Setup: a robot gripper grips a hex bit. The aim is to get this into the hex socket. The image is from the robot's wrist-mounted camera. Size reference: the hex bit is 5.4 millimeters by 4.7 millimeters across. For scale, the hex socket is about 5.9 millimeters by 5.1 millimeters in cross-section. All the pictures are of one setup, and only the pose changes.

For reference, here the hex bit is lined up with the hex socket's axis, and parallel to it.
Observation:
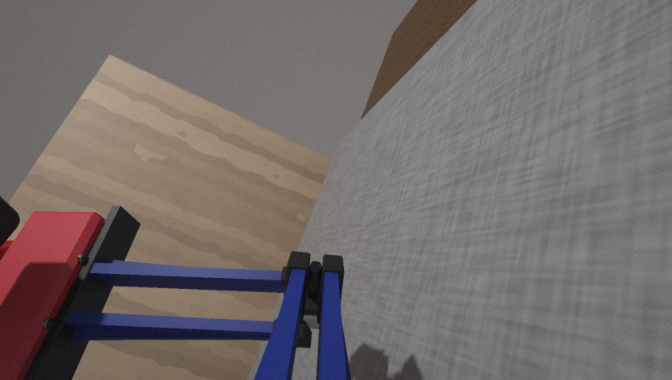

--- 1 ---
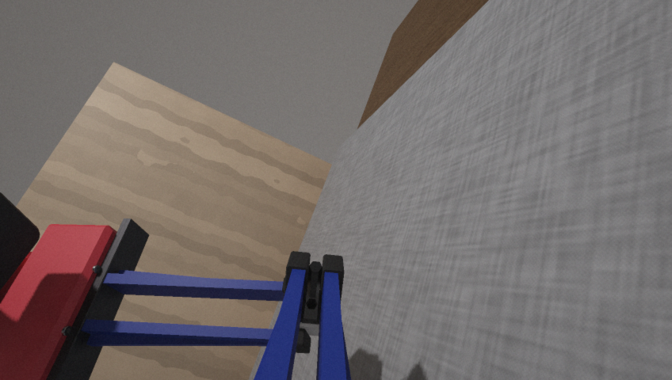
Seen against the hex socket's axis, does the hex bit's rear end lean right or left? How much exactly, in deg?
0 deg
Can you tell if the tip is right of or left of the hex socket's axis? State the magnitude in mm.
0 mm
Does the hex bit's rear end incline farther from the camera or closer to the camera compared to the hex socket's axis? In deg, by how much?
0 deg
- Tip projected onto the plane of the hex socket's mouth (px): (311, 303)
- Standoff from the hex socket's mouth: 17 mm

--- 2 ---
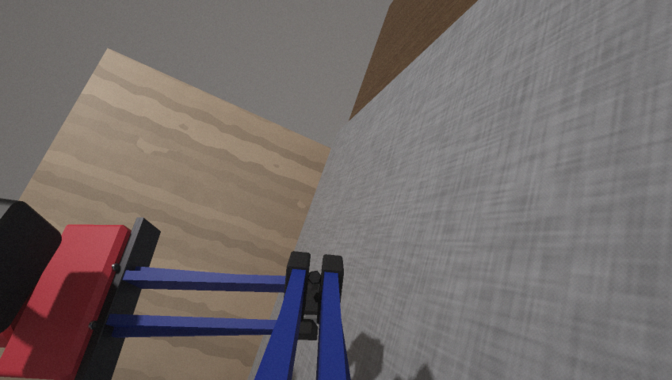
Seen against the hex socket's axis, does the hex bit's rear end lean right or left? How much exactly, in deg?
1 deg left
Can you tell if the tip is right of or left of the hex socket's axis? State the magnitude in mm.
4 mm left
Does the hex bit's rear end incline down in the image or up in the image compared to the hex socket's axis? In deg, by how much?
10 deg down
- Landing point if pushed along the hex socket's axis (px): (311, 300)
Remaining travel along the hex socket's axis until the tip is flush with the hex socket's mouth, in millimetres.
Can't tell exactly when looking along the axis: roughly 23 to 43 mm. A look from the side would help.
